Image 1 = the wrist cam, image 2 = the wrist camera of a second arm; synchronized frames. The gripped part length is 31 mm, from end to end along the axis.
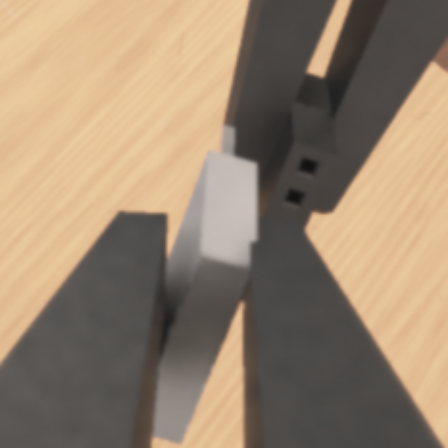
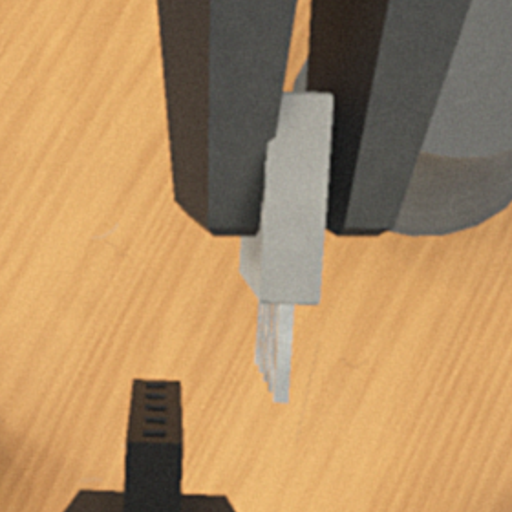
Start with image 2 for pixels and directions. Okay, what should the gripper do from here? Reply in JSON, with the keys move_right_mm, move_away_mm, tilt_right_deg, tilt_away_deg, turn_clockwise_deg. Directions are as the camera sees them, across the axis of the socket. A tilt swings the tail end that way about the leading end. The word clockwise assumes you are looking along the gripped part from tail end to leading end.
{"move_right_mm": -13.0, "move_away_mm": 3.7, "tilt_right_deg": 0, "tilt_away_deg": -3, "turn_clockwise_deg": 1}

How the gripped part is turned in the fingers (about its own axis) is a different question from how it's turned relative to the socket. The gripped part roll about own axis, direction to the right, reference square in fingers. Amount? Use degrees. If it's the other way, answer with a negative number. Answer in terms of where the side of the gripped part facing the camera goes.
-15.5
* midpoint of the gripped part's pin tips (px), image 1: (203, 194)
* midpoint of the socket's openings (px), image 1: (281, 228)
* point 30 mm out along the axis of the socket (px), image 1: (290, 368)
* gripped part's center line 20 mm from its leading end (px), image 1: (195, 288)
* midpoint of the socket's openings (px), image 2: (155, 407)
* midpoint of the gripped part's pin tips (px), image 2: (270, 381)
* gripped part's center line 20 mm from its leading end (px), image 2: (280, 203)
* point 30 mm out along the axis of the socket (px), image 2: (165, 150)
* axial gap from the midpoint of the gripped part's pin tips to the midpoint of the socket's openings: 5 mm
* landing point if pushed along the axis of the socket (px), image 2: (267, 422)
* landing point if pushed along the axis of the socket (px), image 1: (204, 176)
